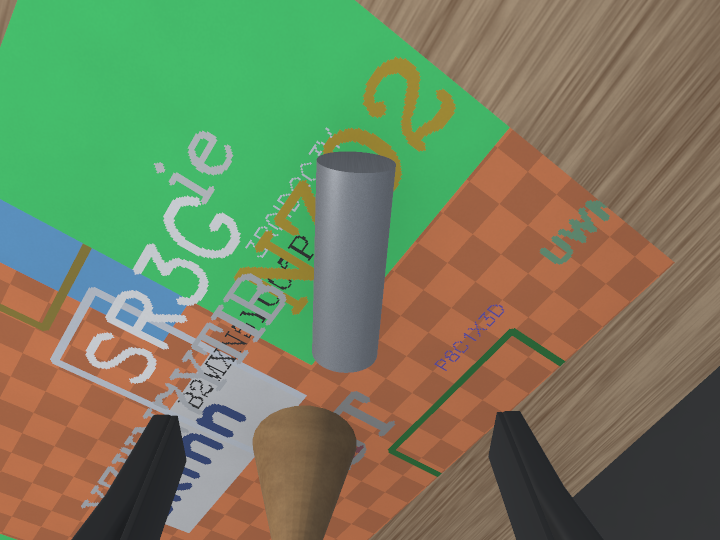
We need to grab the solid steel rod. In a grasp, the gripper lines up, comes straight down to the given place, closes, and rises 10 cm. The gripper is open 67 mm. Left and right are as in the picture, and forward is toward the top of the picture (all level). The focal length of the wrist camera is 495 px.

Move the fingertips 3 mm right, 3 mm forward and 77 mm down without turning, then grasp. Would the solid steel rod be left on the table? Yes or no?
No
